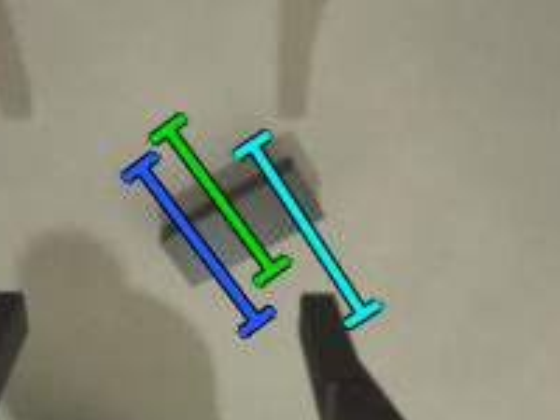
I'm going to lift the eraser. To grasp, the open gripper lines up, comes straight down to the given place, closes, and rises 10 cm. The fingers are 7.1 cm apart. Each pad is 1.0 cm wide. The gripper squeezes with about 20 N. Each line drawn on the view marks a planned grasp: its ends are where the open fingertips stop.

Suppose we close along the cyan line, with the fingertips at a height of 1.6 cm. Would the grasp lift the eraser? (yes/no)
no
